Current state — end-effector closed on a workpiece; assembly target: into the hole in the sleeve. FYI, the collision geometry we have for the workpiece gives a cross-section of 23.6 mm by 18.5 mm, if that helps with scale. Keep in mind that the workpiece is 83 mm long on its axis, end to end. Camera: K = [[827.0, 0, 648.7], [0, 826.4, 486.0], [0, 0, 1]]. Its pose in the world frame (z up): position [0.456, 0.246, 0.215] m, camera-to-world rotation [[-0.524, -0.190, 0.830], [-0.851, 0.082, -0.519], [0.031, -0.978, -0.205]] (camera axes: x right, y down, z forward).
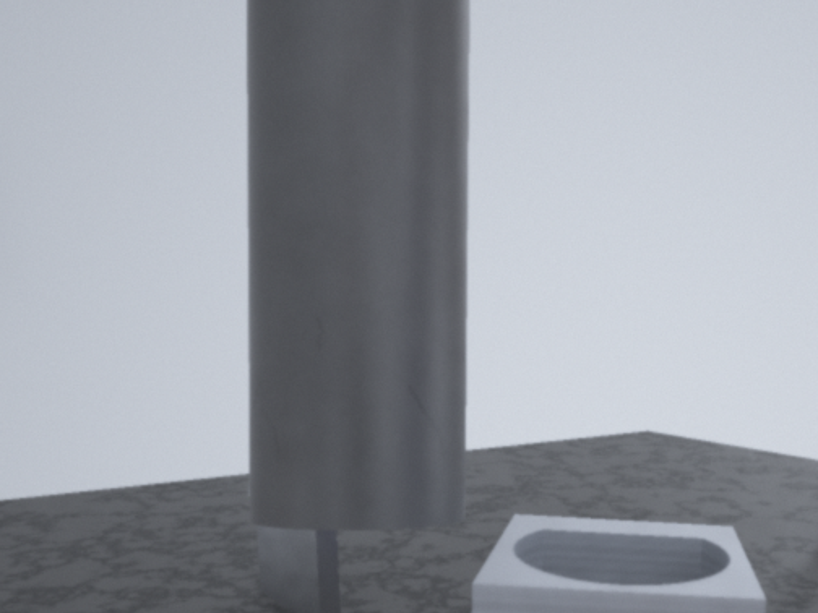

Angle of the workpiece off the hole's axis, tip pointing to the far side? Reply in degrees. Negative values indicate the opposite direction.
-9
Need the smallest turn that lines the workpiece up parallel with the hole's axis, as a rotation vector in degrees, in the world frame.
[-2, -8, 0]
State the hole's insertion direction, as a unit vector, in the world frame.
[0.01, 0.03, -1.00]
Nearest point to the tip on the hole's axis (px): (623, 531)
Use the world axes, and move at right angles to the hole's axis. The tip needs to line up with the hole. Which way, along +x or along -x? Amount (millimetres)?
-x, 14.9 mm
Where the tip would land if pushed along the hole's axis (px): (361, 538)
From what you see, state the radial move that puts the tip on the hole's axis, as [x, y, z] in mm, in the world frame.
[-14.9, -26.6, -0.9]
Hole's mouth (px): (622, 550)
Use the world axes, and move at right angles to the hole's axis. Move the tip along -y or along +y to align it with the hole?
-y
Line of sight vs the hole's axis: 74 degrees
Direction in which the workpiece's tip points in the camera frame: [-0.02, 1.00, 0.06]
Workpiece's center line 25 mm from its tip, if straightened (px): (359, 299)
